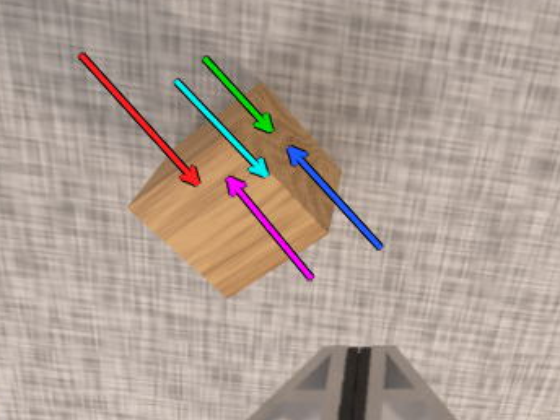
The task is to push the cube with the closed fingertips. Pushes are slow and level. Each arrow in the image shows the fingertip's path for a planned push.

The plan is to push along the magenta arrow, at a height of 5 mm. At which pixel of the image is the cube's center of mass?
[245, 187]

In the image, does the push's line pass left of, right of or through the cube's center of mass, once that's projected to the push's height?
Left of it

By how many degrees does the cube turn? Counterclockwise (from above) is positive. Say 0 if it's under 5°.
-36
